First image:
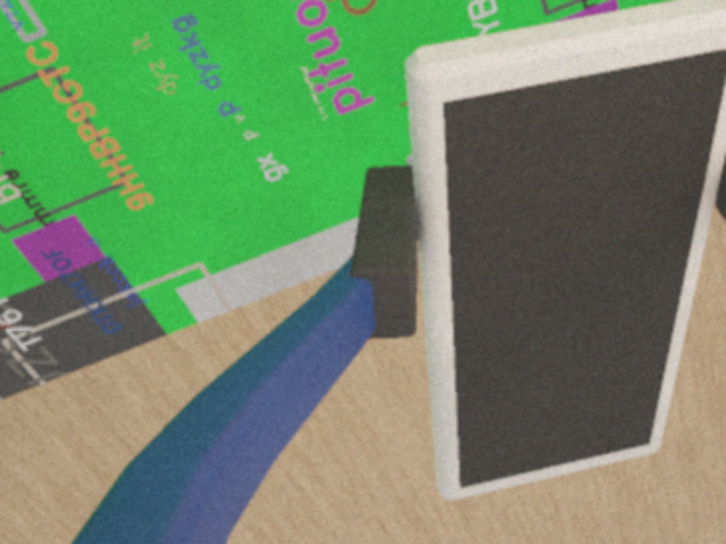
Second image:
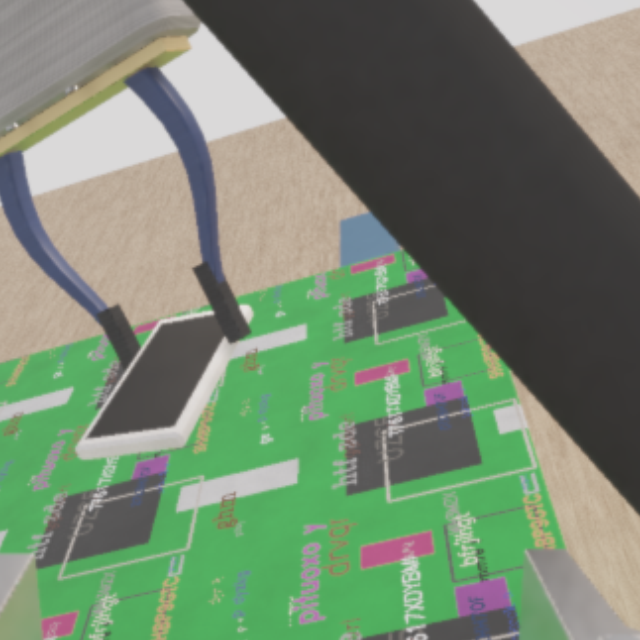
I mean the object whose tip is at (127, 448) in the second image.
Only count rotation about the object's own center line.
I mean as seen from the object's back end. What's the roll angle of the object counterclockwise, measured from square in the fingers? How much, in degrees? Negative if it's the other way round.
13
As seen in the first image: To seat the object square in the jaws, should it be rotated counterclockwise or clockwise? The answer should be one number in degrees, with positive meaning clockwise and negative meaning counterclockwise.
13
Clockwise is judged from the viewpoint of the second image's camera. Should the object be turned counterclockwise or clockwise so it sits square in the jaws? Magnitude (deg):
13° counterclockwise
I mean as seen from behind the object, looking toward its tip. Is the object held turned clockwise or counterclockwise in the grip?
Counterclockwise
